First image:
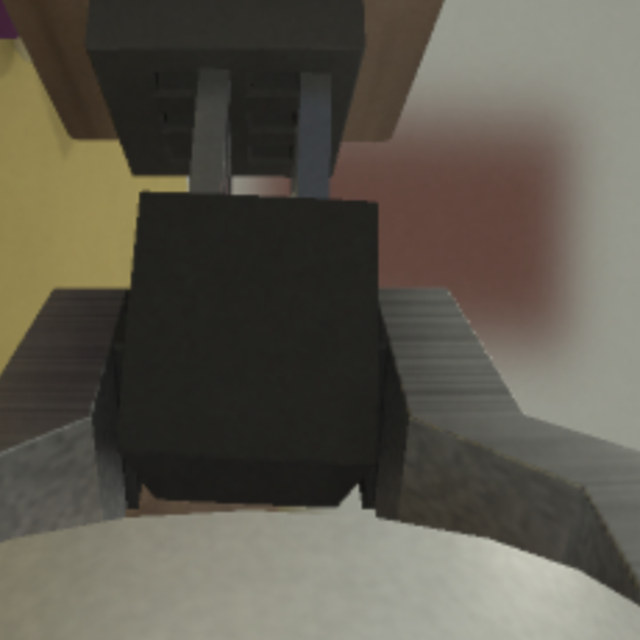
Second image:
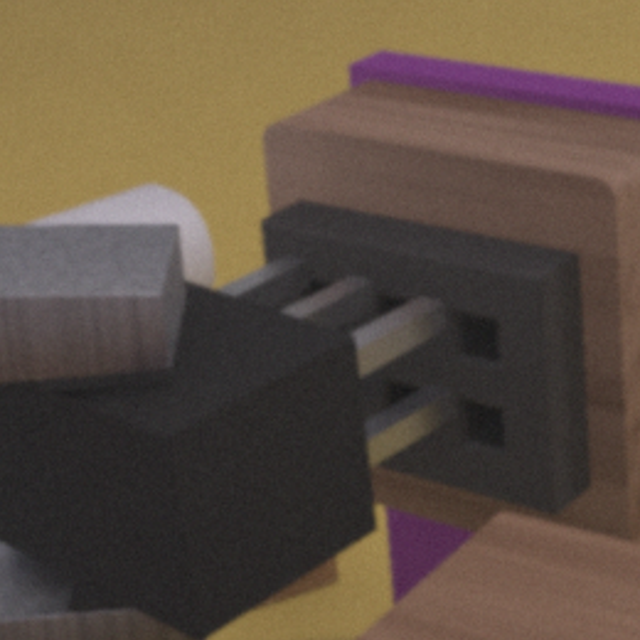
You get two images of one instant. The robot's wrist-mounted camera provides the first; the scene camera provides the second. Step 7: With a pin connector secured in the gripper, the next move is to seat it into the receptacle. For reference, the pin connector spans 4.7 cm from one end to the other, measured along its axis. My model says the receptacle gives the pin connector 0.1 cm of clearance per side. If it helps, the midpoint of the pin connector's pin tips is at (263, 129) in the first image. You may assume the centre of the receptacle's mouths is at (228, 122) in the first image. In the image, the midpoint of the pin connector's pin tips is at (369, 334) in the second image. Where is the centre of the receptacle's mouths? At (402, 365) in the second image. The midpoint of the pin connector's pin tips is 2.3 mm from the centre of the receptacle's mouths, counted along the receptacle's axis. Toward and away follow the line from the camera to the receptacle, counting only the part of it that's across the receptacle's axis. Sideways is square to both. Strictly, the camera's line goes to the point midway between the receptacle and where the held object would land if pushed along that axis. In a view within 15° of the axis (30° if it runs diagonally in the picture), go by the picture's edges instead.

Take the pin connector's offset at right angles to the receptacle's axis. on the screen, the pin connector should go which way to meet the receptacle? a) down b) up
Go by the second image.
a
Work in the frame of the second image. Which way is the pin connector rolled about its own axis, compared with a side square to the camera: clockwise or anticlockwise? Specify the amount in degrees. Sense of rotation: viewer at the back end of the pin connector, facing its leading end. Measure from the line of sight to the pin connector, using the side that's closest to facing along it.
Clockwise, 33°
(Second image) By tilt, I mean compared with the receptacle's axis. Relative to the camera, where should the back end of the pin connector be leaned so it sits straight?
Toward the camera
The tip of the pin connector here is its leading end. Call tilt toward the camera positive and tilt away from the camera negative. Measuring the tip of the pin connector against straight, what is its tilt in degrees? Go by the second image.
+7°
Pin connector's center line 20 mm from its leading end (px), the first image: (256, 269)
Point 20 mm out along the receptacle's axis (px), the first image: (226, 265)
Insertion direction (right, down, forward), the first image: [0.01, -0.98, 0.17]
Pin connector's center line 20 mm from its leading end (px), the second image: (252, 397)
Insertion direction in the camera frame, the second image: [0.55, -0.28, 0.79]
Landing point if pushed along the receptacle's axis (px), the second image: (379, 327)
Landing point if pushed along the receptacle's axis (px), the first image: (263, 113)
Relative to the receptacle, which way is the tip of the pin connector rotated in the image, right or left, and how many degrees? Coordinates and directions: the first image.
Right, 2 degrees
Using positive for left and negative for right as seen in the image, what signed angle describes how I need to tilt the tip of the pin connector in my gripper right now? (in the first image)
2°
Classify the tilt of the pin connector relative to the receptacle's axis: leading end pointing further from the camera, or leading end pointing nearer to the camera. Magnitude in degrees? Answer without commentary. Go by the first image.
Further, 7°
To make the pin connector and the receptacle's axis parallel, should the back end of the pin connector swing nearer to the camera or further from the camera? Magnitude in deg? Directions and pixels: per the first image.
Further, 7°
